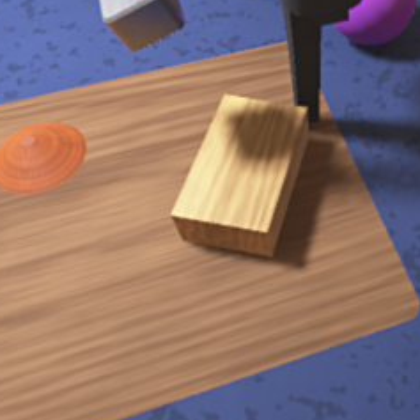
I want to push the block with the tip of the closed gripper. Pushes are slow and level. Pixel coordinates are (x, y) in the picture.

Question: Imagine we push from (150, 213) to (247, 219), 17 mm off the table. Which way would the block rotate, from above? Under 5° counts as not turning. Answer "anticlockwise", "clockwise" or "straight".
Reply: anticlockwise
